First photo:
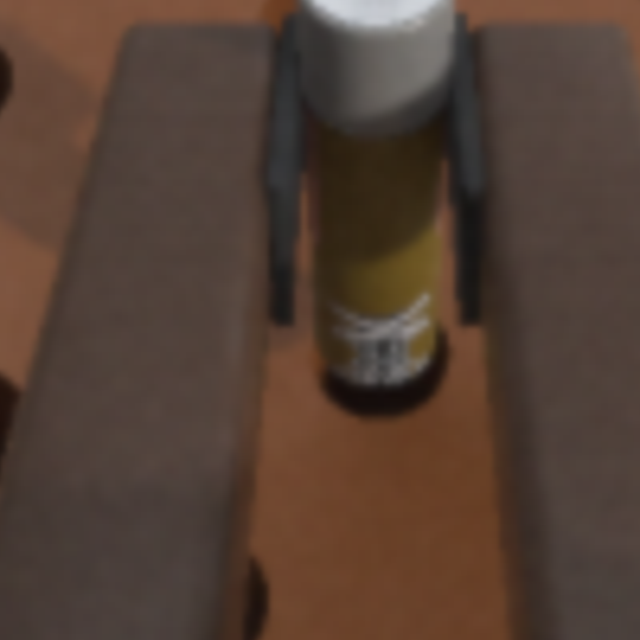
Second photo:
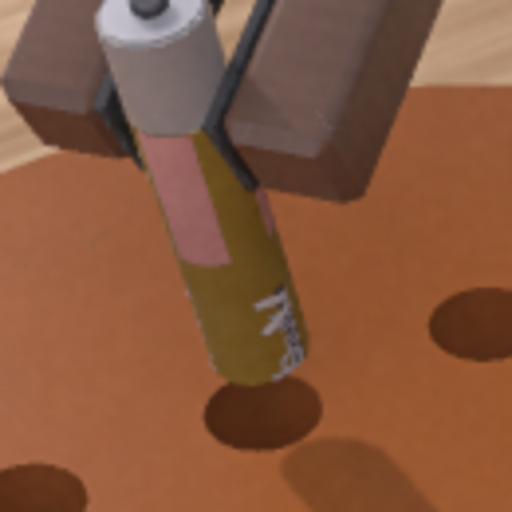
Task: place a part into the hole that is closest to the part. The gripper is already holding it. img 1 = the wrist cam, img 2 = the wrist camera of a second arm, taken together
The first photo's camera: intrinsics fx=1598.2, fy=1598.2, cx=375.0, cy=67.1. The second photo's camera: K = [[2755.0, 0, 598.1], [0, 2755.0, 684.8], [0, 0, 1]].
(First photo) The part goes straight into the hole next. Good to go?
Not yet. Swing the part's top 5° left and 6° toward the camera, pivoting on its tip. Move the part 1.3 mm away from the camera. Then push it straight in.
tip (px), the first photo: (375, 333)
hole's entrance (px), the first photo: (380, 354)
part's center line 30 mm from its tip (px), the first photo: (375, 109)
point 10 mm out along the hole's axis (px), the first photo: (372, 305)
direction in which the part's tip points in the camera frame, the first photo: [0.00, 0.66, 0.75]
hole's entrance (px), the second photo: (263, 411)
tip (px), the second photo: (261, 351)
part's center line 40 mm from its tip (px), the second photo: (162, 43)
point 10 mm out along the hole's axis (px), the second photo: (252, 337)
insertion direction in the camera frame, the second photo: [0.02, 0.68, 0.73]
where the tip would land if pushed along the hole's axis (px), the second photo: (268, 403)
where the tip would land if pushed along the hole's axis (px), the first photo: (381, 367)
